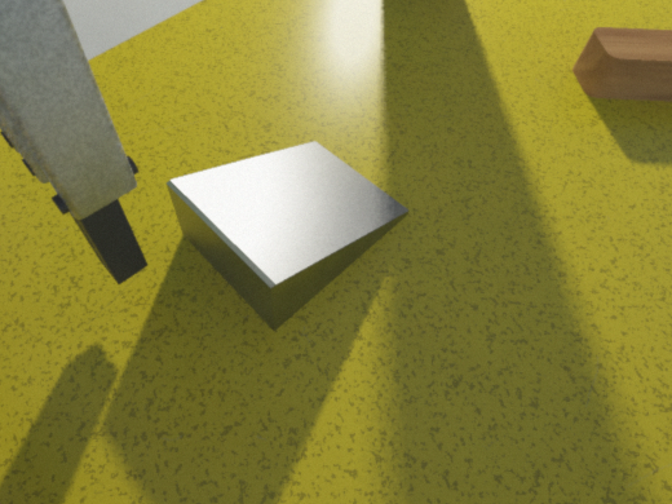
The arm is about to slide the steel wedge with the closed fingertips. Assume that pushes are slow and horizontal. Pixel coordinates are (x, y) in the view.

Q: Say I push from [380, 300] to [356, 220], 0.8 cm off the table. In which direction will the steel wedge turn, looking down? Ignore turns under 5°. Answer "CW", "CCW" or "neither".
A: CCW
